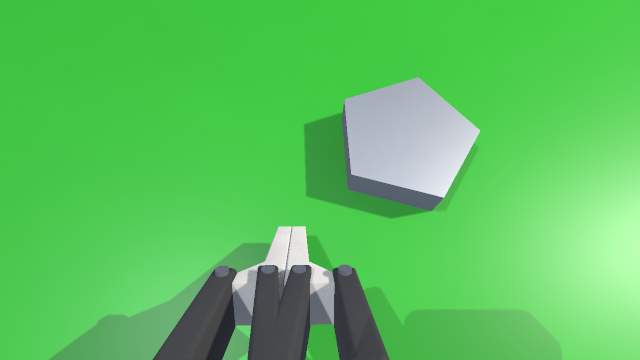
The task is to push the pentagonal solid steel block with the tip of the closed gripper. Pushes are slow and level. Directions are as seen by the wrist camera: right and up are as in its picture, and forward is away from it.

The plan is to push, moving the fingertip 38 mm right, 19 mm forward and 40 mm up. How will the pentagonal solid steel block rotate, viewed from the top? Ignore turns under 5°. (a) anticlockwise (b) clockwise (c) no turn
b

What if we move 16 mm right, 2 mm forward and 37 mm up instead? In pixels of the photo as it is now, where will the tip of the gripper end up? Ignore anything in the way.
(326, 161)

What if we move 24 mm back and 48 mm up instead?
(286, 128)
